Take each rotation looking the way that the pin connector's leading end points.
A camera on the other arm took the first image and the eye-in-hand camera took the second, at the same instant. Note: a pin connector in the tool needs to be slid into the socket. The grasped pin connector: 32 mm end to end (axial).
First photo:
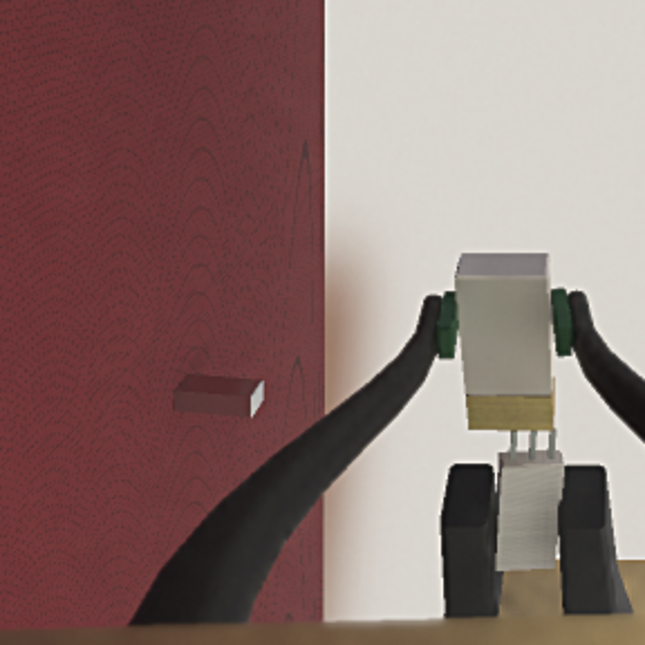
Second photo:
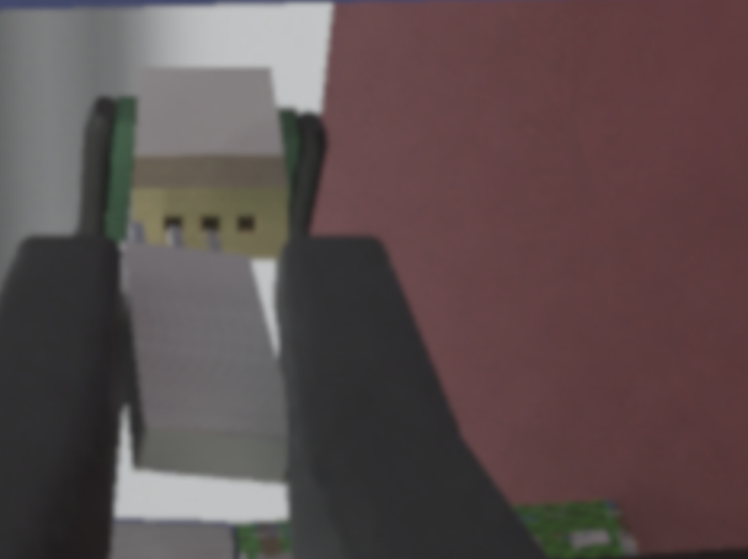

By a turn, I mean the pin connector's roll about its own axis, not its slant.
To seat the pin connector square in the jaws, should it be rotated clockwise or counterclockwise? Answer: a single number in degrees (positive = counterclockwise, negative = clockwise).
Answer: 12
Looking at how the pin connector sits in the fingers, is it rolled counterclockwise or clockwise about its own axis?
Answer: Clockwise
